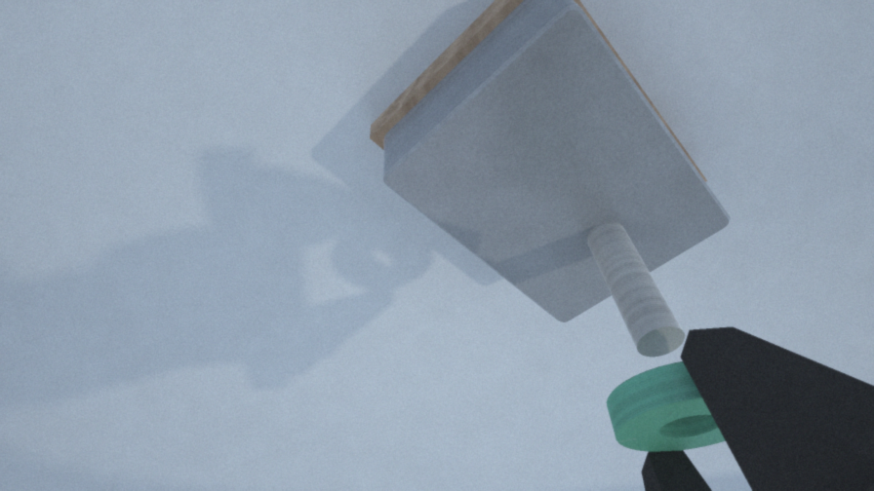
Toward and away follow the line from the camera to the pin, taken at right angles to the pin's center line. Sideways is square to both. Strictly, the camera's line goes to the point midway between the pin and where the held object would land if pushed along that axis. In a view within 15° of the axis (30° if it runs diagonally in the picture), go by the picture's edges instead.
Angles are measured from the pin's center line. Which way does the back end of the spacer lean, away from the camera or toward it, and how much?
Away from the camera, 7 degrees.

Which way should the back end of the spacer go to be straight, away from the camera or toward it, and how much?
Toward the camera, 7 degrees.

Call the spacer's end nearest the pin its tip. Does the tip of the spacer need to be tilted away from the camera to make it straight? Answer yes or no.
yes

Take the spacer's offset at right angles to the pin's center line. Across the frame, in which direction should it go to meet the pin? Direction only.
right

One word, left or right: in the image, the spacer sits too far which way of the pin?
left

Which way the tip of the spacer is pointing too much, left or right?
It points too much to the right.

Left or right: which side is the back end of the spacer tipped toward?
Left

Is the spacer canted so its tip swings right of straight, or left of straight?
Right
